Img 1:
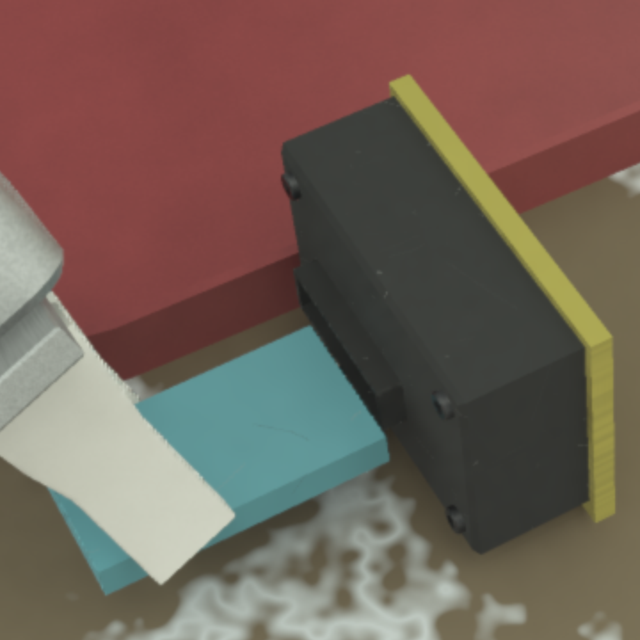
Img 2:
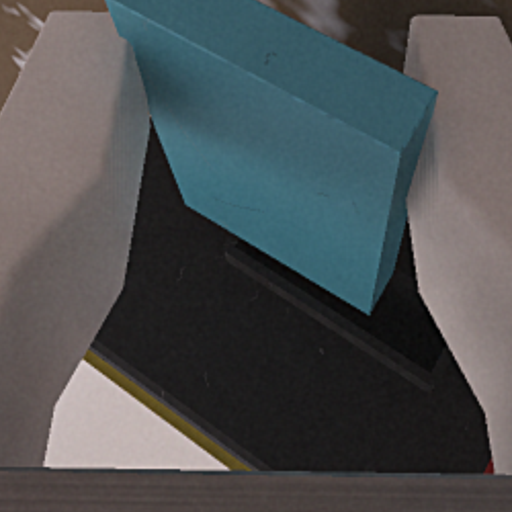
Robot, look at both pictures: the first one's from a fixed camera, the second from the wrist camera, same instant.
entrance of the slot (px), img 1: (337, 348)
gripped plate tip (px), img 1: (349, 391)
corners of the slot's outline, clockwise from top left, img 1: (296, 277), (375, 394), (379, 422), (301, 306)
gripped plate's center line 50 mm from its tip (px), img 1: (88, 512)
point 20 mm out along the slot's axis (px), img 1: (236, 394)
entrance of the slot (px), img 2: (344, 281)
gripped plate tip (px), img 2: (286, 238)
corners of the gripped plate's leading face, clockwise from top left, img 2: (211, 167), (393, 272), (369, 315), (185, 205)
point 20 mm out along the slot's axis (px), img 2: (347, 236)
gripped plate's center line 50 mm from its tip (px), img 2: (266, 62)
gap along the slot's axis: 2.4 mm
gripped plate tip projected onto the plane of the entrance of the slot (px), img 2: (287, 243)
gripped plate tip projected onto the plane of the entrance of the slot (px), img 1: (361, 386)

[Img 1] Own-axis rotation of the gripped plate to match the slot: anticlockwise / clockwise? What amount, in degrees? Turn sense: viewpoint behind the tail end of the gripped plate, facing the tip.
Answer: clockwise, 2 deg

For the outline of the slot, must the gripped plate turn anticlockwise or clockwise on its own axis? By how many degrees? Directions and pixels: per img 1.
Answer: clockwise, 2 deg

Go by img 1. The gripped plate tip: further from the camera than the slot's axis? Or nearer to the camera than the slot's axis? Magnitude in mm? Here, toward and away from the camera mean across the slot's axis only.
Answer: nearer, 5.6 mm

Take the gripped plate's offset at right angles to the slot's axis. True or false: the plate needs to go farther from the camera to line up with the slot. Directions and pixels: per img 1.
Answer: True

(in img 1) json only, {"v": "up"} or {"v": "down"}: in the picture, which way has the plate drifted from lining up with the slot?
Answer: {"v": "down"}

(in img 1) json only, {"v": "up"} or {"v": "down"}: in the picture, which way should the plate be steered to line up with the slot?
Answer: {"v": "up"}

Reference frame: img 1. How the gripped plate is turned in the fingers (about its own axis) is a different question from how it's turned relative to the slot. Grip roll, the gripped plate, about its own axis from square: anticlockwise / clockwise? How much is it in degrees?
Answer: clockwise, 31 deg
